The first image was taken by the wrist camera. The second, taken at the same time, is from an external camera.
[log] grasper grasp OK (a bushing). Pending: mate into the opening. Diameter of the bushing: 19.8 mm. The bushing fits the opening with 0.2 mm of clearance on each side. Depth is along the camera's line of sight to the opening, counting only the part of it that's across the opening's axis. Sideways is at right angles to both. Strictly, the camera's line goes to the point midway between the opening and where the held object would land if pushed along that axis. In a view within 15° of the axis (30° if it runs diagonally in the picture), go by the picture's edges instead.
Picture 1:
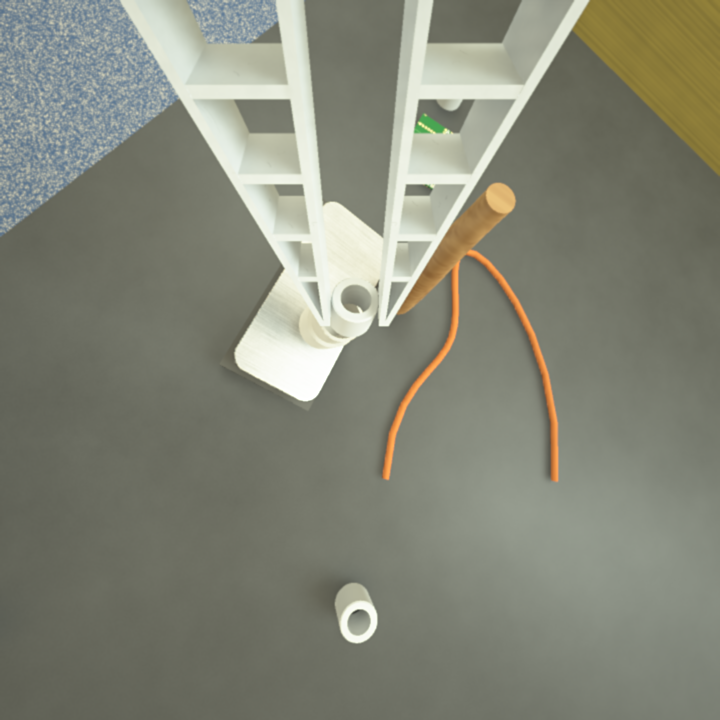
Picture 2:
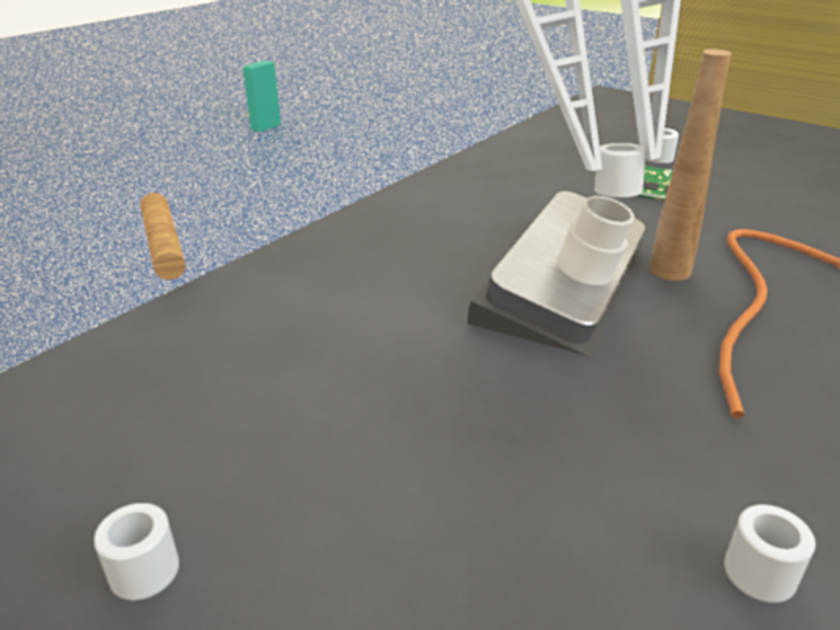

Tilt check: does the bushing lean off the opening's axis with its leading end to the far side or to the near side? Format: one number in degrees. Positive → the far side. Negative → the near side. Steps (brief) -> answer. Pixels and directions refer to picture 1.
Leading end at [349, 316]
10 mm back along its center line: [353, 307]
If it were straight, that would be at [358, 313]
The difference has a component of 2.6 px to the near side
At about 2.13 px/mm, that's 2.6 / 2.13 = 1.2 mm
Its back end leans asin(1.2 / 10) = 7° that way, so its leading end points to the far side
Answer: 7
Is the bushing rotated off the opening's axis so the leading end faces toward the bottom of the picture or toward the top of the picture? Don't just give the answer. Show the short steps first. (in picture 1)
Leading end at [349, 316]
10 mm back along its center line: [353, 307]
If it were straight, that would be at [358, 313]
The difference has a component of 7.4 px toward the top of the picture
At about 2.37 px/mm, that's 7.4 / 2.37 = 3.1 mm
Its back end leans asin(3.1 / 10) = 18° that way, so its leading end points toward the bottom of the picture
Answer: Down
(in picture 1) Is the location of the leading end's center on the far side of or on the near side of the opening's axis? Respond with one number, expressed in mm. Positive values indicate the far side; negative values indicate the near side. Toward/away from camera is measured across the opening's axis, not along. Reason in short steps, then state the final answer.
Picture 1: leading end at [349, 316], opening at [342, 318]
Picture 2: leading end at [618, 190], opening at [609, 209]
Let g be the gap along the axis, d the offset away from picture 1's camera, and s the offset downward in picture 1
s ≈ 0.8 mm
In picture 1 it looks 3.6 mm out along the axis: 0.38 g + 0.92 d - 0.01 s = 3.6
In picture 2 it looks 9.0 mm out along the axis: 0.9 g + 0.32 d - 0.28 s = 9.0
Solving: g = 10.4 mm, d = -0.4 mm
Answer: -0.4
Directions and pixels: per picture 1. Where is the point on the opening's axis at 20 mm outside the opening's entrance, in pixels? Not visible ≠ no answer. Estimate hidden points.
[358, 311]
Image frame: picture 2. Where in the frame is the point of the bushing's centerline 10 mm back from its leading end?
[619, 167]
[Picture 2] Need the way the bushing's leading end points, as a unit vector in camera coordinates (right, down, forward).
[0.05, 0.90, 0.43]
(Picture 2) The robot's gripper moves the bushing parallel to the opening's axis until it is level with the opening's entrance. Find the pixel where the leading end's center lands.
[609, 210]
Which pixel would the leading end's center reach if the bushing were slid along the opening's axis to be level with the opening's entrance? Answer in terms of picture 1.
[341, 319]
